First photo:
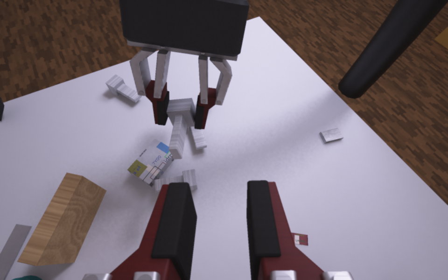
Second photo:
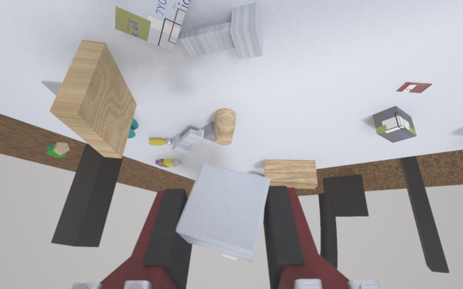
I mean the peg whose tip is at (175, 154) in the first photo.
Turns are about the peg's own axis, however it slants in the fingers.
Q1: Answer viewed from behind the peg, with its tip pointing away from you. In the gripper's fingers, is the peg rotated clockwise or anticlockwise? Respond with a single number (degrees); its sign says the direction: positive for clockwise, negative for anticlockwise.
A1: 16

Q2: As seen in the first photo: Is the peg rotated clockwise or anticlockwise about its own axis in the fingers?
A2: anticlockwise
